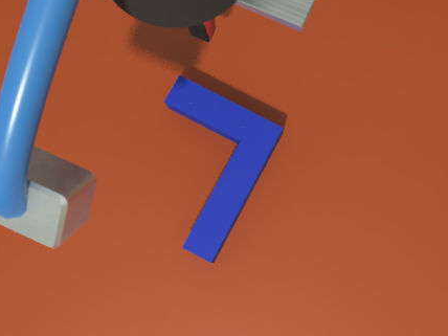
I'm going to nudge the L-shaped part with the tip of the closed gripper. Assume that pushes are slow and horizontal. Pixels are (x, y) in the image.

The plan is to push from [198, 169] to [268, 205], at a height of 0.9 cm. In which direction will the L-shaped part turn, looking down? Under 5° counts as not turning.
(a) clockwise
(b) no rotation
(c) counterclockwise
c

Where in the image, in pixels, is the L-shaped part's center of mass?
[225, 159]
